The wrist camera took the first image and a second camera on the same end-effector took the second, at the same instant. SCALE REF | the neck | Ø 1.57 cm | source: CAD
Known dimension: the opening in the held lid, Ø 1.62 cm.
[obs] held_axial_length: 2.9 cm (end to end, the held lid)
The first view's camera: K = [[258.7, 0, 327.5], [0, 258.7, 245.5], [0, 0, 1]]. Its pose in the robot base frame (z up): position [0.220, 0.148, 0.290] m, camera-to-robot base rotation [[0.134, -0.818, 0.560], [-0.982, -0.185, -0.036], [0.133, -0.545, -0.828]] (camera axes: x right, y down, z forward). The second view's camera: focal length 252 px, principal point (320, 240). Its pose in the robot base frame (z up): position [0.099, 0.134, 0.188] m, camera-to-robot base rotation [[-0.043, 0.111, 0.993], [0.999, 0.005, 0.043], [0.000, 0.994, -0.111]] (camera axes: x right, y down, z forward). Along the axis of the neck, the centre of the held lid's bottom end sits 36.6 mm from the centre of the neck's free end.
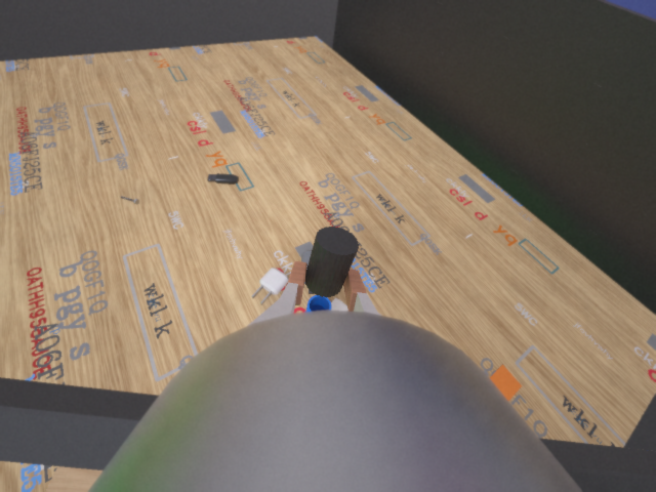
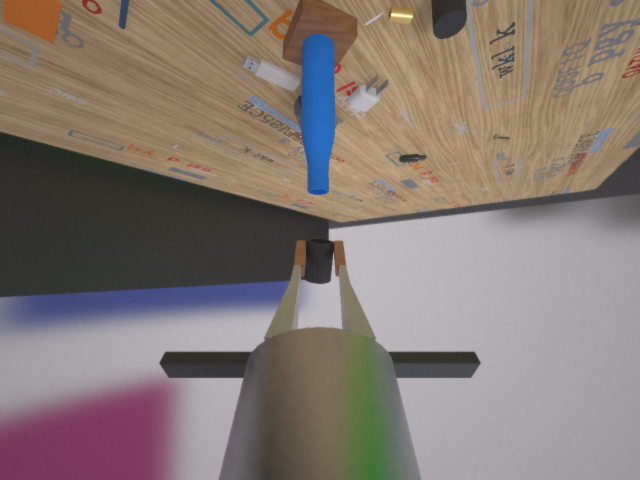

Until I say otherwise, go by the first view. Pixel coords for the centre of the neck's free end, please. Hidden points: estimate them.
(319, 305)

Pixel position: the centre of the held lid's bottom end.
(323, 281)

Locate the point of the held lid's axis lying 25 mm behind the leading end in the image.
(335, 245)

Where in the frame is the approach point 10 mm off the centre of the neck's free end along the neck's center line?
(321, 300)

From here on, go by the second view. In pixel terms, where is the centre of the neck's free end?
(318, 192)

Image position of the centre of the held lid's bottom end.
(320, 241)

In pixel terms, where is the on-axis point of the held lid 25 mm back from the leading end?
(317, 274)

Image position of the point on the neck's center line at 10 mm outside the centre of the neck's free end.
(318, 205)

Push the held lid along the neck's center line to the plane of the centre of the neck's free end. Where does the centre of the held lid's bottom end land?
(320, 191)

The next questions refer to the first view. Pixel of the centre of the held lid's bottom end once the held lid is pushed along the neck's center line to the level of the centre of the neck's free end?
(316, 306)

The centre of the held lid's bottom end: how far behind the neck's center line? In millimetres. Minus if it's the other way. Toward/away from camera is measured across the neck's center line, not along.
-1.0

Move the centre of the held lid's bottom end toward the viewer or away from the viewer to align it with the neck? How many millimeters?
away, 1.0 mm

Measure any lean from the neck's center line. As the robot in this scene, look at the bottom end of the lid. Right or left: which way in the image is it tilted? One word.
left

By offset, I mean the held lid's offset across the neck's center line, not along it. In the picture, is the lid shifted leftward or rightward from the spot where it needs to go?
It's shifted leftward.

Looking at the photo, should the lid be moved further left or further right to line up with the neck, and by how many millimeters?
Further right, 1.6 mm

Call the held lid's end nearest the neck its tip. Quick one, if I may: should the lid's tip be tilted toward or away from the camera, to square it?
Away

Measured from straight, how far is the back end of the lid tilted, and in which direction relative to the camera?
18°, away from the camera
